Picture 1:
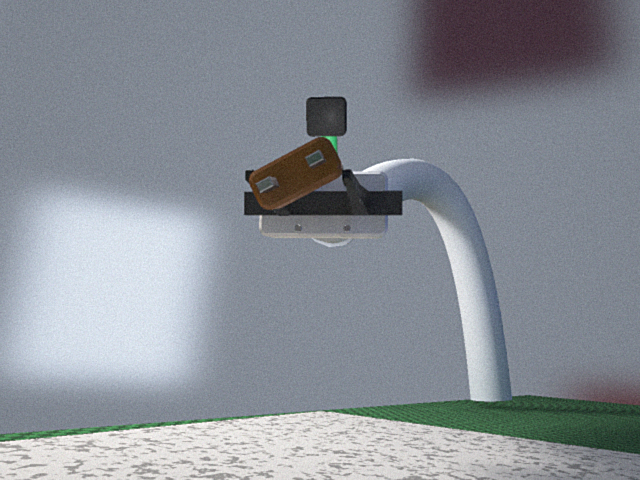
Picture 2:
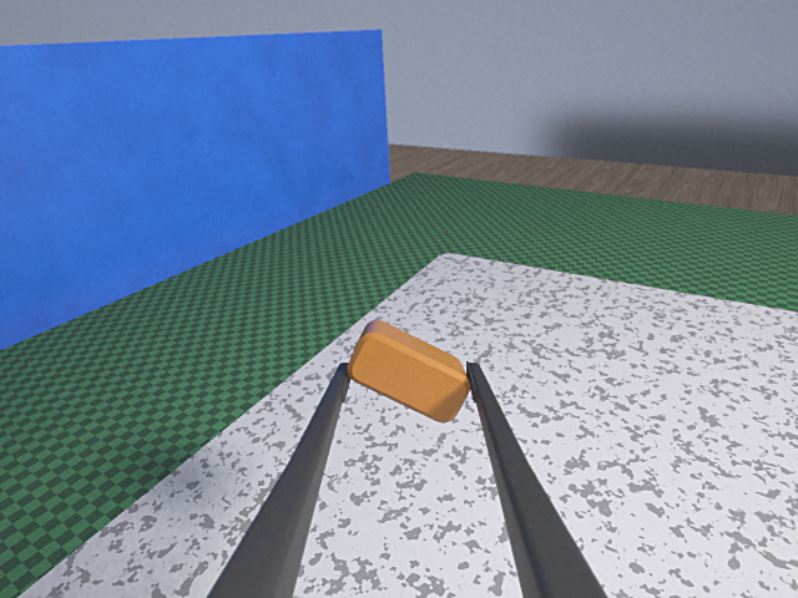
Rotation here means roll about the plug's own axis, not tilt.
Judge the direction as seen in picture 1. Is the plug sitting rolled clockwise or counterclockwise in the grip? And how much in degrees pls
Counterclockwise, 27.0°
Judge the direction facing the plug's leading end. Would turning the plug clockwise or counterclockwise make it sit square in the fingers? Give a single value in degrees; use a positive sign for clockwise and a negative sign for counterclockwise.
+27.0
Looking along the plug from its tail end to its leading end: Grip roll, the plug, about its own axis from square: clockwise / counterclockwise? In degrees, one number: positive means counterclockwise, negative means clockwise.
-27.0
